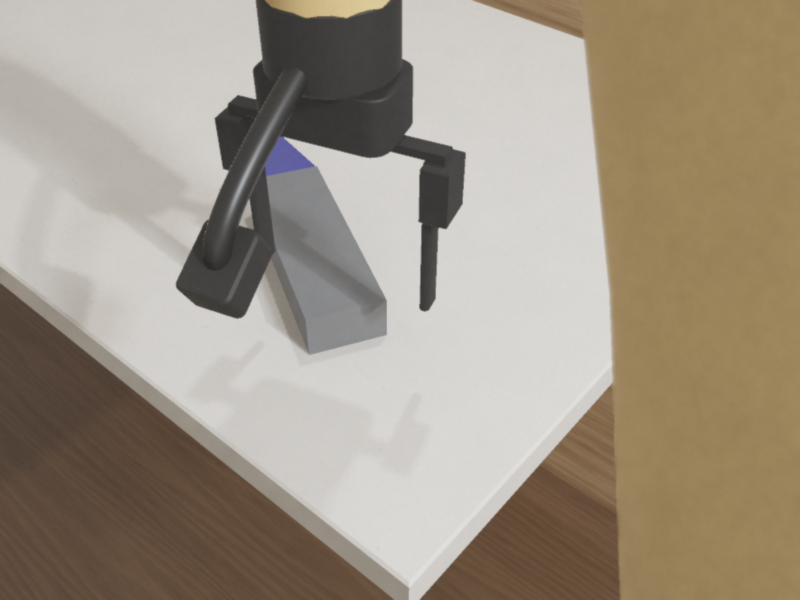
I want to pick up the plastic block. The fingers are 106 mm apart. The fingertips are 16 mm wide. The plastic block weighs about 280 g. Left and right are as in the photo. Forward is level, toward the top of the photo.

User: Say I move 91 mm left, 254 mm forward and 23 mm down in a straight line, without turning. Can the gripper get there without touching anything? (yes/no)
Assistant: yes
